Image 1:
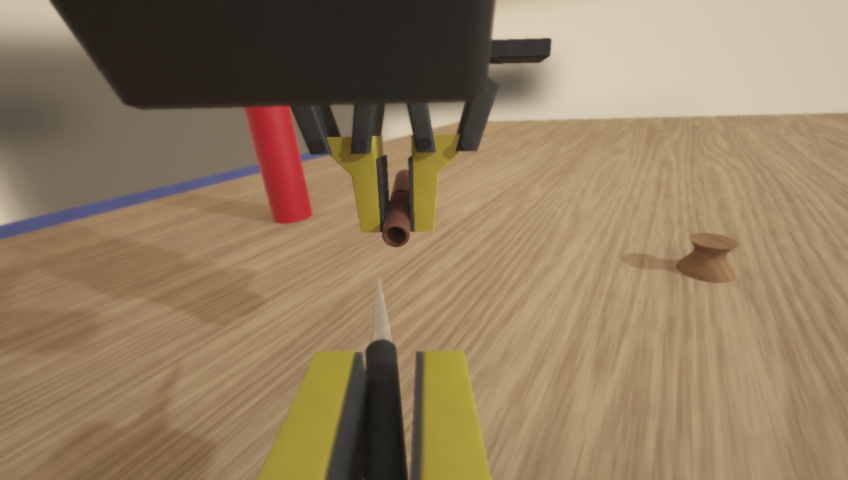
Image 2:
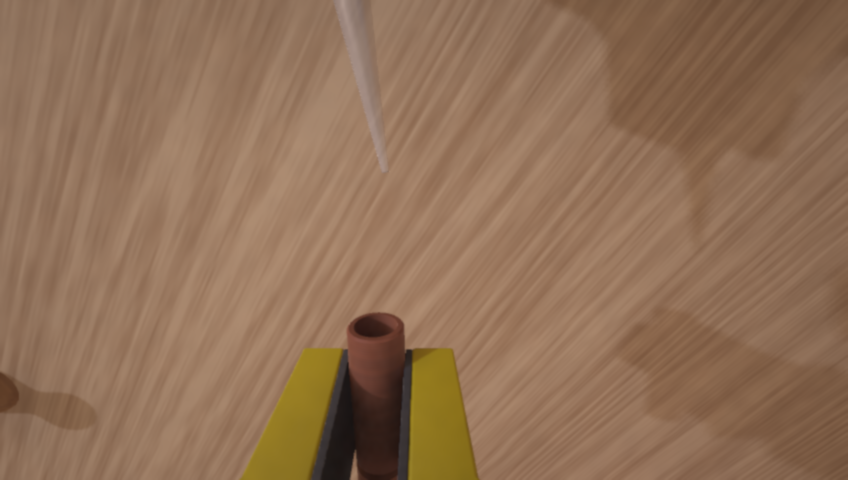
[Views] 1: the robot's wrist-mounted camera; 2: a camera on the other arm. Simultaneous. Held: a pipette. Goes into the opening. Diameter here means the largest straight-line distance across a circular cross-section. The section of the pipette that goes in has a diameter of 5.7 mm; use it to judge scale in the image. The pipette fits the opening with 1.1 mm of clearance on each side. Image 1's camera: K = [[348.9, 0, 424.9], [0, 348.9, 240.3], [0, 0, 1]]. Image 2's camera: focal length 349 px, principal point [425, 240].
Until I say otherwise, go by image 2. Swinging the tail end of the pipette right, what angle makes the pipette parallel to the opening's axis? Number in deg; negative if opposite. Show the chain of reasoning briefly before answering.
Tip at [385, 171]
20 mm back along its center line: [357, 24]
If it were straight, that would be at [380, 24]
The difference has a component of 23.6 px left
At about 7.42 px/mm, that's 23.6 / 7.42 = 3.2 mm
Its tail end leans asin(3.2 / 20) = 9° that way, so its tip points right
So: 9
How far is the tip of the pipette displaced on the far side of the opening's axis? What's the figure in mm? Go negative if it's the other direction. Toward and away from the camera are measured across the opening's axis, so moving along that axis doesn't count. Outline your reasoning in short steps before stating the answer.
Image 2: tip at [385, 171], opening at [375, 325]
Image 1: tip at [378, 278], opening at [395, 236]
Let g be the gap along the axis, d the offset away from image 2's camera, and s the offset to the right in image 2
s ≈ 2.7 mm
In image 2 it looks 22.9 mm out along the axis: 0.86 g + 0.51 d - 0.01 s = 22.9
In image 1 it looks 13.8 mm out along the axis: 0.52 g + 0.8 d + 0.3 s = 13.8
Solving: g = 27.7 mm, d = -1.8 mm
So: -1.8
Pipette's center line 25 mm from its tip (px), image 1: [380, 337]
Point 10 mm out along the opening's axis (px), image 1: [393, 250]
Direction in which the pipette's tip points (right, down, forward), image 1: [-0.14, -0.48, 0.87]
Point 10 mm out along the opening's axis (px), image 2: [373, 274]
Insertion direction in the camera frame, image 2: [0.00, 0.96, 0.30]
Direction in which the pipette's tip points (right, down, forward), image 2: [0.16, 0.93, 0.33]
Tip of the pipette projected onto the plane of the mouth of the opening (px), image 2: [390, 328]
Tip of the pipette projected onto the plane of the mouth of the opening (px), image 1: [387, 233]
